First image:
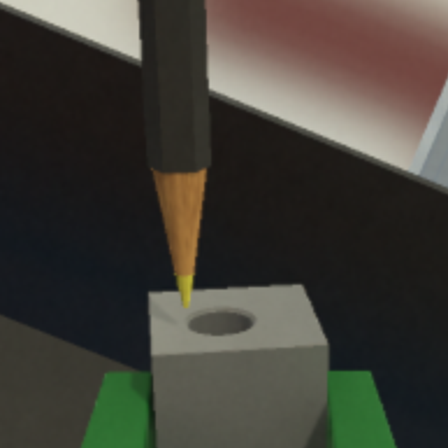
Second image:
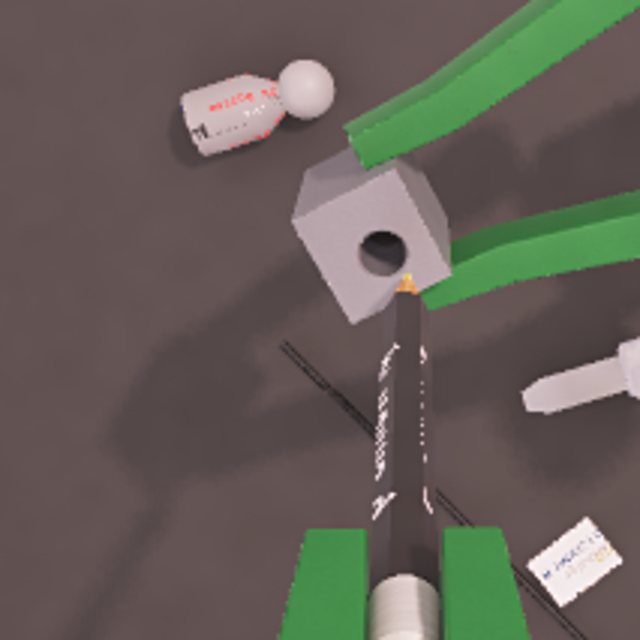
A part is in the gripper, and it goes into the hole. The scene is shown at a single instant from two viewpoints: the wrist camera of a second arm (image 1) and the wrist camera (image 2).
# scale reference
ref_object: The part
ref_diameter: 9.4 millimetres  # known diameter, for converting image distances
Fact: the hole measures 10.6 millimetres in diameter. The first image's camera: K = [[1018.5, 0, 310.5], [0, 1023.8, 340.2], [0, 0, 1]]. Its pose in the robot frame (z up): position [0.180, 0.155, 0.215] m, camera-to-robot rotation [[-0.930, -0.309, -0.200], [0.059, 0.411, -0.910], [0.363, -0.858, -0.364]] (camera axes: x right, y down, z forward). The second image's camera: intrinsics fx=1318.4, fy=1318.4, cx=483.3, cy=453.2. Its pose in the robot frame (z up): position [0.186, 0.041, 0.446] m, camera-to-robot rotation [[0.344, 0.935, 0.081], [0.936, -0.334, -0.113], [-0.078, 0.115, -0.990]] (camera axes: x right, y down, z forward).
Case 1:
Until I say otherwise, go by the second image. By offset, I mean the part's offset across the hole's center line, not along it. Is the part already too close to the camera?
No
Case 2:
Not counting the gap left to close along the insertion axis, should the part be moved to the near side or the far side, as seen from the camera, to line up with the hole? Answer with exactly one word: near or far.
near
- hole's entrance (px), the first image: x=220, y=320
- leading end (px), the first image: x=186, y=306
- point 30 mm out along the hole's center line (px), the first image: x=214, y=137
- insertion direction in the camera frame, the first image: [-0.01, 0.91, 0.41]
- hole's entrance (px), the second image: x=383, y=254
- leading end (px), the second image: x=407, y=275
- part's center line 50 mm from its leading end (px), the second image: x=406, y=361
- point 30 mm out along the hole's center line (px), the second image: x=380, y=300
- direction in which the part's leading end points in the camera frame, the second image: [-0.05, -0.44, 0.90]
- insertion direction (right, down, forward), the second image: [-0.05, -0.44, 0.90]
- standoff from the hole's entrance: 4.1 mm
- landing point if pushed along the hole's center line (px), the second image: x=407, y=269
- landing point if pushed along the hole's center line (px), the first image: x=187, y=330
